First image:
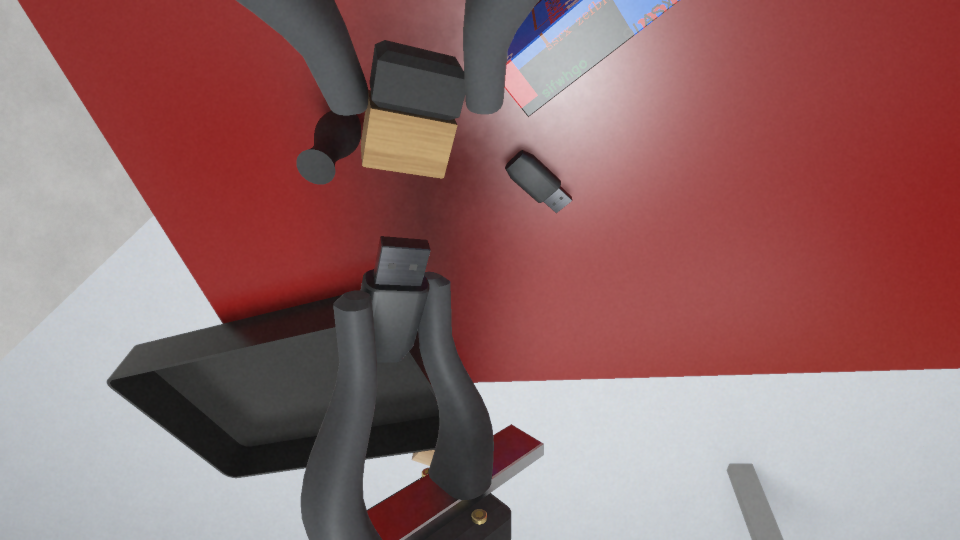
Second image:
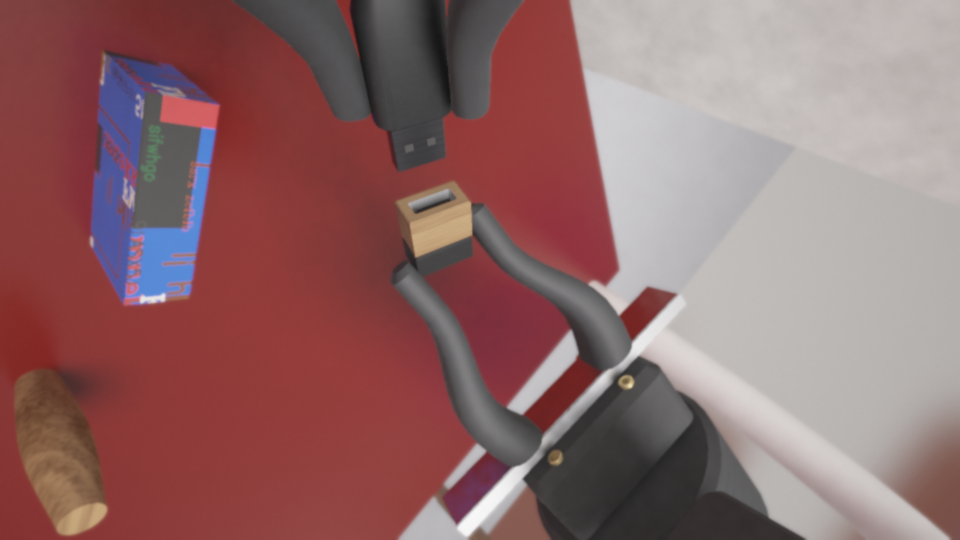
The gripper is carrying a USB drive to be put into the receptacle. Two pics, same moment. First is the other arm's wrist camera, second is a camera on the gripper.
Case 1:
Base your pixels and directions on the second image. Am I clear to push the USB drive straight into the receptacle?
Not yet. Shift the USB drive 1.9 mm right and 6.1 mm farther from the camera. Then guide it straight in.

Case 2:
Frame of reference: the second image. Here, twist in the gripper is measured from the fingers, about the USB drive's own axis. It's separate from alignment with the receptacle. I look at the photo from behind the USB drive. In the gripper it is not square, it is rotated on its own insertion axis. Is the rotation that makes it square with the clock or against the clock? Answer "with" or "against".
with

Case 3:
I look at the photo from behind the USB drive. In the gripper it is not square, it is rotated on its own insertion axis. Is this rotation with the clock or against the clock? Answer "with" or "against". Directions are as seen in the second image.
against

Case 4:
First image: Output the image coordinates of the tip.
[405, 242]

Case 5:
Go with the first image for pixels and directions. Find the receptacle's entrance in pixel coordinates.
[401, 162]

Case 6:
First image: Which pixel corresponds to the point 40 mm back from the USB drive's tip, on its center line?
[380, 353]

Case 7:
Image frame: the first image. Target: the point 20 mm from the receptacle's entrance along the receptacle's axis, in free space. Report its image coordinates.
[387, 234]

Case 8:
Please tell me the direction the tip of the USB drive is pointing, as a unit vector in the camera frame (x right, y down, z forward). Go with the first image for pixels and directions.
[0.27, -0.77, -0.57]

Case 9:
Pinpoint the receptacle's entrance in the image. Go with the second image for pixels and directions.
[432, 201]

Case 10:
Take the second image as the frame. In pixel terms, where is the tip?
[419, 160]

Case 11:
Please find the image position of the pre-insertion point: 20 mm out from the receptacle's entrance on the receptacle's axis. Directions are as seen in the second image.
[425, 138]

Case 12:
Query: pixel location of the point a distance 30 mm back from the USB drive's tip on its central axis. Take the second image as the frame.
[401, 28]

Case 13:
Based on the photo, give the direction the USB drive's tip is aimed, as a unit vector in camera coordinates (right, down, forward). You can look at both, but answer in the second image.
[0.02, 0.64, 0.77]

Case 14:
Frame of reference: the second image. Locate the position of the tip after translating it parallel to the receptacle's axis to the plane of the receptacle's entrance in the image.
[427, 217]

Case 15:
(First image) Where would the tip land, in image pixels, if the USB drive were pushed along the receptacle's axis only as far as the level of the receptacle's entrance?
[421, 175]

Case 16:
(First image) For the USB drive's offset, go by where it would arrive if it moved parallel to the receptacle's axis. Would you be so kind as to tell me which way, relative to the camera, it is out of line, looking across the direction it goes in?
Toward the camera

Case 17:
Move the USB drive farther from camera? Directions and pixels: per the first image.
Yes
